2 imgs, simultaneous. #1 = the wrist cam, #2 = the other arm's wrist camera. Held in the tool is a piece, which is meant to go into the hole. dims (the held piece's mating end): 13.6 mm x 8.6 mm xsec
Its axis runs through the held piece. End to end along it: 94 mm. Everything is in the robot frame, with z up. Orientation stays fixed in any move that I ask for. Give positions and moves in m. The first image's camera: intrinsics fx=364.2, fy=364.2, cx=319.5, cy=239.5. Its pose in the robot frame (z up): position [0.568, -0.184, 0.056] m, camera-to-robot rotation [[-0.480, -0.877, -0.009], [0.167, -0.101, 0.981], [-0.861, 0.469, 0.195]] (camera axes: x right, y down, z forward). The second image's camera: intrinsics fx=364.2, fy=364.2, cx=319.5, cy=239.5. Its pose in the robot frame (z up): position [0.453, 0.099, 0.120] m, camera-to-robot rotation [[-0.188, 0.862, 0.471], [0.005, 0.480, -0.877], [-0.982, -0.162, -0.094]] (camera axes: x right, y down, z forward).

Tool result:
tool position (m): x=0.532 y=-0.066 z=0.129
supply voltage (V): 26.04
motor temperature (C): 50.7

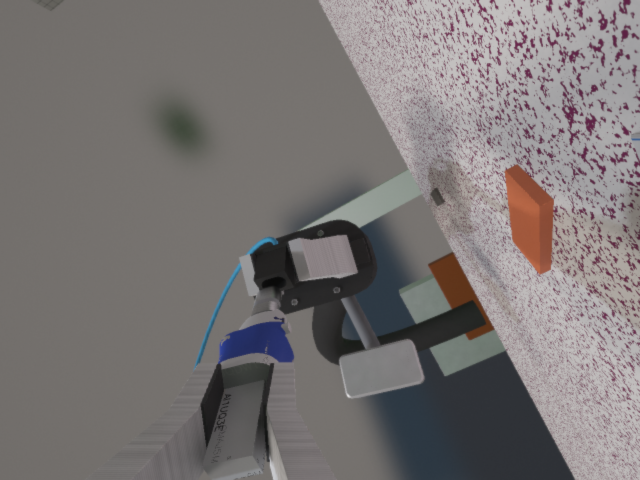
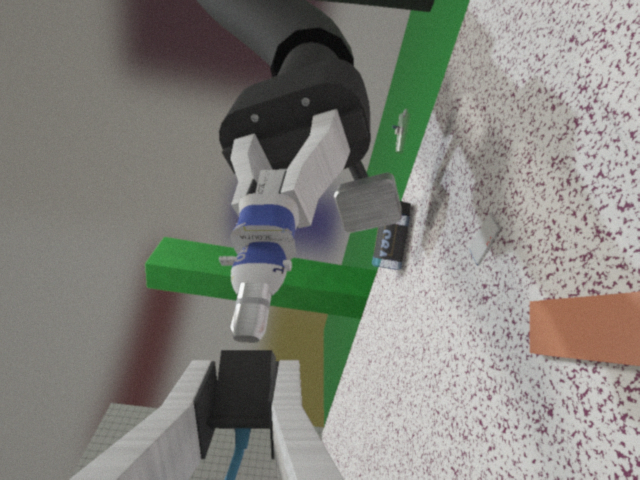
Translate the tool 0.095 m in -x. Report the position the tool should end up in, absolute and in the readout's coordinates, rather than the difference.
x=0.437 y=-0.066 z=0.129
